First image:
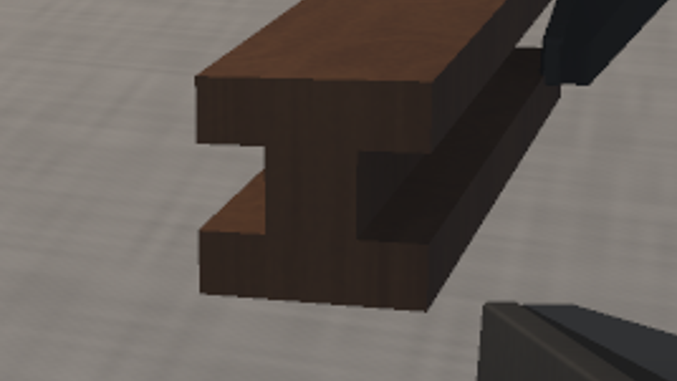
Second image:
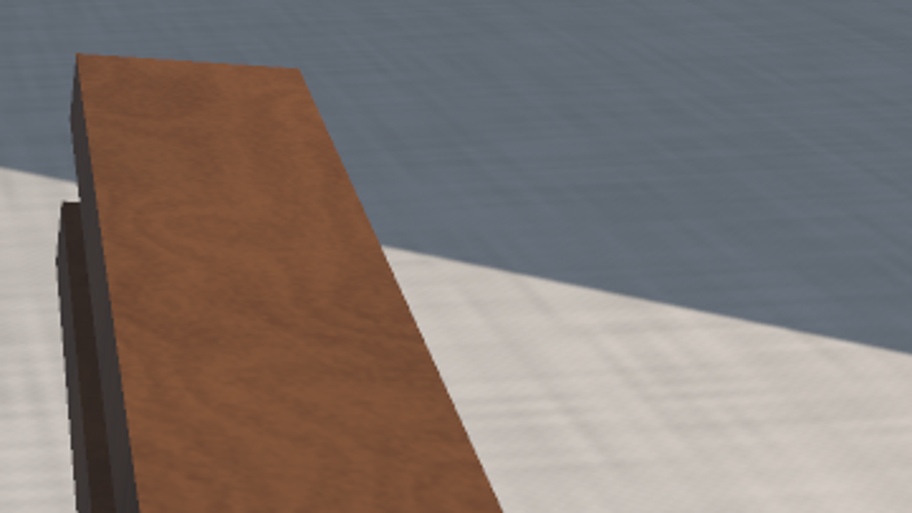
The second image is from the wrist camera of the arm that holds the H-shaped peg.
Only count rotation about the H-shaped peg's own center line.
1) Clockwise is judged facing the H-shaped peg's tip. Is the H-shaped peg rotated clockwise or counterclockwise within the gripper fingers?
counterclockwise

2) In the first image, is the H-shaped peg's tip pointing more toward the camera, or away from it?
toward

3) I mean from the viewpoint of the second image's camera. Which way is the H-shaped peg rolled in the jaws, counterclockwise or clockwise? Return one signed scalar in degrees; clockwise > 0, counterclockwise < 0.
4

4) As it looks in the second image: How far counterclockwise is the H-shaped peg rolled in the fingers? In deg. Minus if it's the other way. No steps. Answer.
-4
